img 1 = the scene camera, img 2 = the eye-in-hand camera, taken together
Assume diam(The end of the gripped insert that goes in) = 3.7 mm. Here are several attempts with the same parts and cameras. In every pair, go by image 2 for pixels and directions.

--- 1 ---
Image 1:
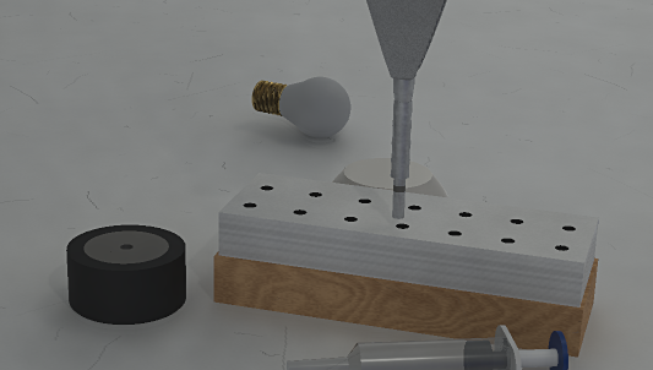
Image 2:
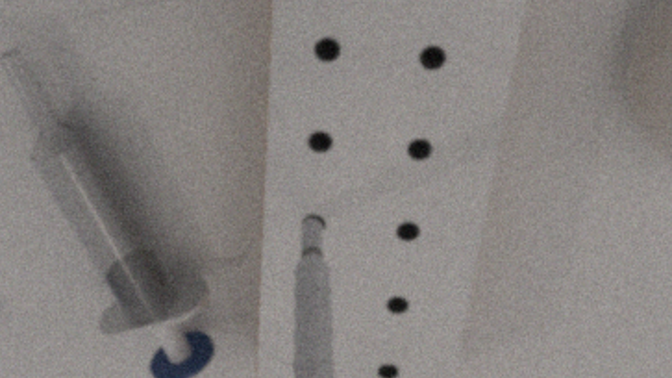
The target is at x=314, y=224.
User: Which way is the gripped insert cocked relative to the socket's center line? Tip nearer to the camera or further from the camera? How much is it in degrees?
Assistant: 1° further

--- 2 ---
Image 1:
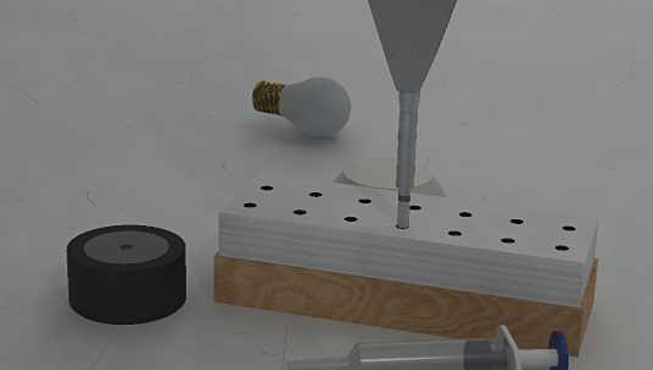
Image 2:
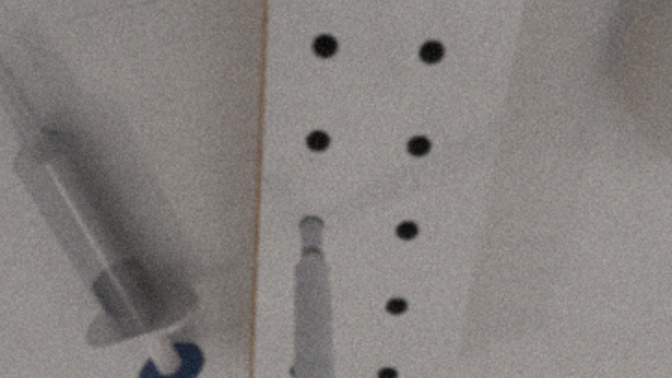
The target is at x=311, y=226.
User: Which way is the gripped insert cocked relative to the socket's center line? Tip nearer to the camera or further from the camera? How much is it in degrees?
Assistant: 0°

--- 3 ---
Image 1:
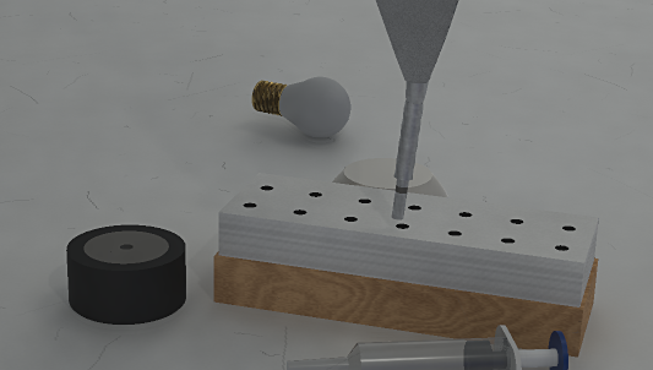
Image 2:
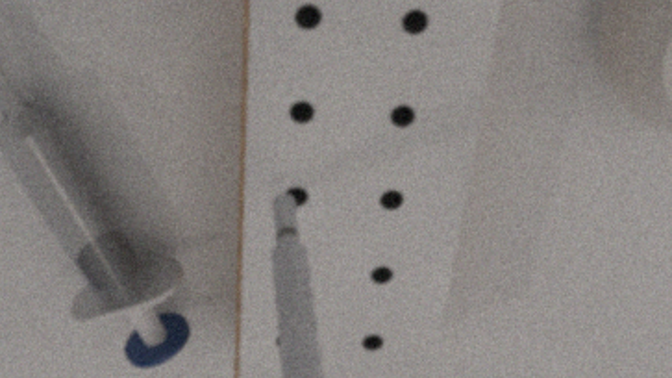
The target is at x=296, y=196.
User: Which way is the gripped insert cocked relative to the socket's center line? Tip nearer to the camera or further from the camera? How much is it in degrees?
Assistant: 5° nearer

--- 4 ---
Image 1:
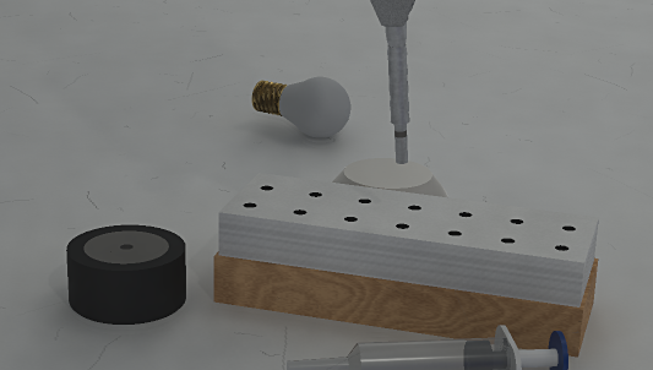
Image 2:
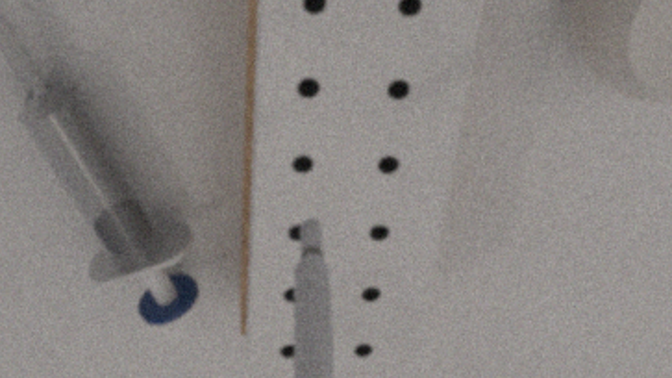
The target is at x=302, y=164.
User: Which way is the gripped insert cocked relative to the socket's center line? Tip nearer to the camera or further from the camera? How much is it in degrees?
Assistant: 5° further

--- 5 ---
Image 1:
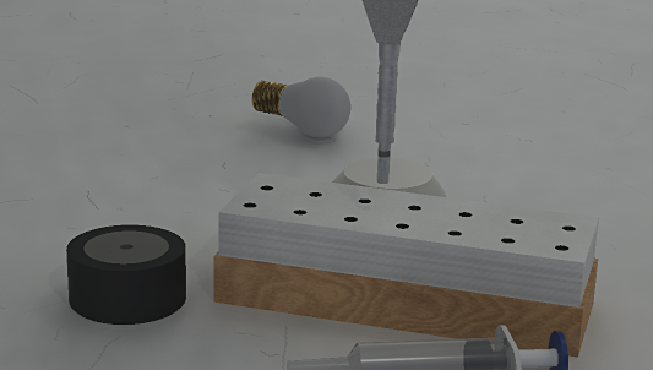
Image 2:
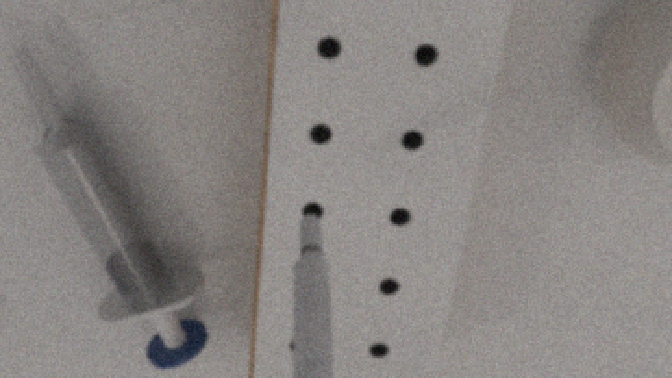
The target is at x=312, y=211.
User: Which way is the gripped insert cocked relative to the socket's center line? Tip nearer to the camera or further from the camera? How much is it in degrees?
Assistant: 0°
